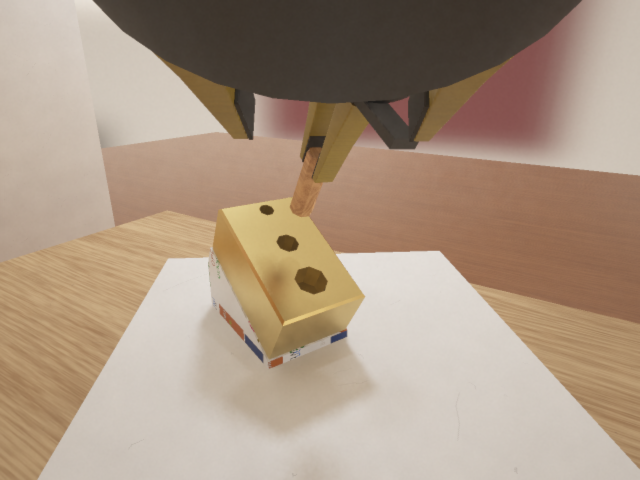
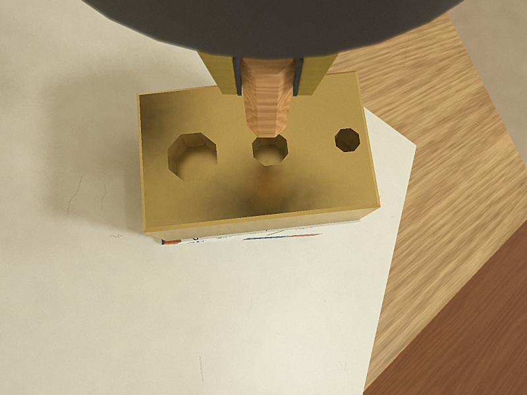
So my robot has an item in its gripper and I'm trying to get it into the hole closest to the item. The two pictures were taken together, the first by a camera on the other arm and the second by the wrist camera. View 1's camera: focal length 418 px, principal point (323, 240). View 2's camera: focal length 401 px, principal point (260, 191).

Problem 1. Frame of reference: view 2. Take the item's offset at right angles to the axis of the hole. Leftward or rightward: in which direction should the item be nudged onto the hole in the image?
Rightward
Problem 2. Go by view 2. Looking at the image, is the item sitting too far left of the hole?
Yes
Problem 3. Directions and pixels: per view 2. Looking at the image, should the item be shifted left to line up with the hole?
No
